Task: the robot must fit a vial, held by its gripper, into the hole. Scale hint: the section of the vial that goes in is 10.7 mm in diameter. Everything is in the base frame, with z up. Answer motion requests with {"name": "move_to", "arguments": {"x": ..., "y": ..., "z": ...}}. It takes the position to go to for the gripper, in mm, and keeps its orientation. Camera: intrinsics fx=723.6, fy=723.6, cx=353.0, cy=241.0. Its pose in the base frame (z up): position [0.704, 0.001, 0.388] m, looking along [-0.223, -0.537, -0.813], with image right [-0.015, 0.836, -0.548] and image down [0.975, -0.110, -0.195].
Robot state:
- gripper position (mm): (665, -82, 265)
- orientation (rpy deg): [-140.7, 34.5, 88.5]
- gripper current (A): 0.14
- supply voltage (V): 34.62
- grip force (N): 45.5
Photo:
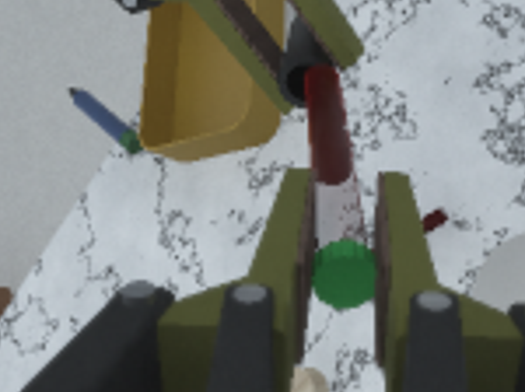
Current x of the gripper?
665
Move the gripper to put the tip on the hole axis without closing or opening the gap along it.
{"name": "move_to", "arguments": {"x": 666, "y": -87, "z": 267}}
